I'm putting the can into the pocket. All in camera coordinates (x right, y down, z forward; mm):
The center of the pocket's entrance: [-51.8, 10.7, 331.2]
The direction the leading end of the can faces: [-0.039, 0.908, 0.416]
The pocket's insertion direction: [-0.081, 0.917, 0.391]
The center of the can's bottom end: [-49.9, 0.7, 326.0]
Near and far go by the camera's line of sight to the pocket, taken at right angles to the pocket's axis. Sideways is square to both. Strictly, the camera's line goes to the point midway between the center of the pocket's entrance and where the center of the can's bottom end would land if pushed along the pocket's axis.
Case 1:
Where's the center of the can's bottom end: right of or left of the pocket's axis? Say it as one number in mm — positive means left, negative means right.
-0.8
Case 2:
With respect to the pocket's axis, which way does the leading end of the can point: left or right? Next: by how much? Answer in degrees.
3 deg right
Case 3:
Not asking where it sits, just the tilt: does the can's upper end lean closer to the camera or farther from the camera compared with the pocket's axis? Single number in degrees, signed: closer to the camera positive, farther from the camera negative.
+1
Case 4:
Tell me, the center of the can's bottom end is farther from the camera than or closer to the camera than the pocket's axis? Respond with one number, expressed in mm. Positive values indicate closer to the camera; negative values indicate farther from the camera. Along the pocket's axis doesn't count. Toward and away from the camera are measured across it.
+1.1
